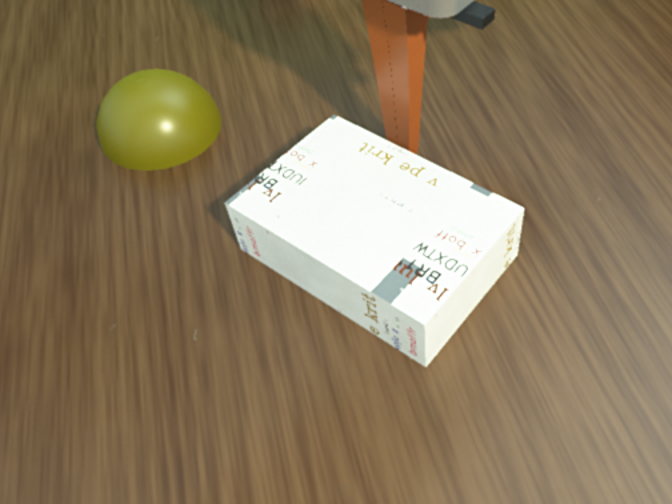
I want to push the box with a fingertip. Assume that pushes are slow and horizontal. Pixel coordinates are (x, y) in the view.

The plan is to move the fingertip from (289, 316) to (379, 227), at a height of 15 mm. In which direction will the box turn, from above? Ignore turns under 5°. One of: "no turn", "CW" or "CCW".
no turn
